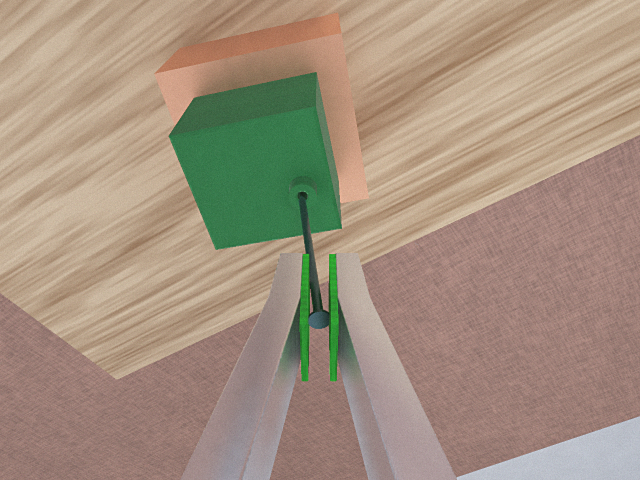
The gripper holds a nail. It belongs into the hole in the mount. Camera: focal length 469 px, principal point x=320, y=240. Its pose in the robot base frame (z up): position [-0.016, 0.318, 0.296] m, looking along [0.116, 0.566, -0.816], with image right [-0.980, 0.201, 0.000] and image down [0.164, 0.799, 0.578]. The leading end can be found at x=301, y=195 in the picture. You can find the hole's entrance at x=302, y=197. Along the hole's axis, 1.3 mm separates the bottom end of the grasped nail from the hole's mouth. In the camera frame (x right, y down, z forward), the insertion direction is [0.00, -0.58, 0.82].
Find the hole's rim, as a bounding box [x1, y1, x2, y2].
[297, 192, 308, 201]

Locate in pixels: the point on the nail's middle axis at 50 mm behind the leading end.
x=311, y=265

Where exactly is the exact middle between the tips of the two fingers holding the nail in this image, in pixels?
x=319, y=282

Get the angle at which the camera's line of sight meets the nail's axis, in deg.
28°

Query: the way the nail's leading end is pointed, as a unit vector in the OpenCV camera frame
[-0.10, -0.55, 0.83]

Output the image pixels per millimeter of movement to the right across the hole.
2.3

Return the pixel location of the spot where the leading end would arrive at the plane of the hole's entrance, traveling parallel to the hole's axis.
x=301, y=194

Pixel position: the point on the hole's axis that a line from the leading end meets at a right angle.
x=302, y=198

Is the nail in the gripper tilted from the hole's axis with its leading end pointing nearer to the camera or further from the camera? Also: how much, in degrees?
Further, 2°

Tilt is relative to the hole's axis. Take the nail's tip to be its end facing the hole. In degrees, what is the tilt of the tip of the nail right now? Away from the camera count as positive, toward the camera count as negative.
+2°

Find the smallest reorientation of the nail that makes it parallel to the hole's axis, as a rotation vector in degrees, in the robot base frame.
[-1, 6, 0]

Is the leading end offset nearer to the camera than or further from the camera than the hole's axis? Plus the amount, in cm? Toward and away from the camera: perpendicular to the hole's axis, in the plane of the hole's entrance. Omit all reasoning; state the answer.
Nearer, 0.14 cm

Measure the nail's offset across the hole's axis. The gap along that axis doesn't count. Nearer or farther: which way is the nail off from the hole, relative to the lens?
Nearer

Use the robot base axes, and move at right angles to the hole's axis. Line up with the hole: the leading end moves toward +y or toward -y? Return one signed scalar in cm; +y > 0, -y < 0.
+0.15

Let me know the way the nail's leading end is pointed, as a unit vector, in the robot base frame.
[0.11, 0.01, -0.99]
